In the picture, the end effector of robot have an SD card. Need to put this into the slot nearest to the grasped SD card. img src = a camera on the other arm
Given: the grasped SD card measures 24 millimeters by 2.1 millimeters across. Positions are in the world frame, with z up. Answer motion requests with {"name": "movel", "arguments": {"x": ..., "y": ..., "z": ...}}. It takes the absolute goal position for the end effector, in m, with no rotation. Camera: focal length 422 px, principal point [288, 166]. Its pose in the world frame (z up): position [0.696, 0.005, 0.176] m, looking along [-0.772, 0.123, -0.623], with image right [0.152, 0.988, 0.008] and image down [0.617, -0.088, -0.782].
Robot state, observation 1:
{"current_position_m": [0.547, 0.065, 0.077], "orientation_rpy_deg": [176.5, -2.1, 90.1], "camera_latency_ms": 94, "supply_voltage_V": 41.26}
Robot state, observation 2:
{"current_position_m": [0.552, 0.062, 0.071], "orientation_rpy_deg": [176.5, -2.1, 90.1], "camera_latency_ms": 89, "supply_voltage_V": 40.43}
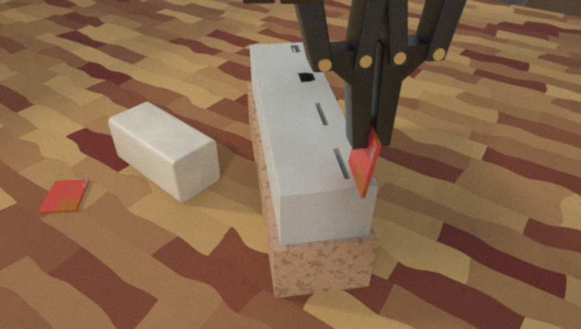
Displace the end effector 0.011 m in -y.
{"name": "movel", "arguments": {"x": 0.552, "y": 0.051, "z": 0.071}}

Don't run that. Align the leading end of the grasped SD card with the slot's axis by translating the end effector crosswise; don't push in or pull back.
{"name": "movel", "arguments": {"x": 0.537, "y": 0.059, "z": 0.071}}
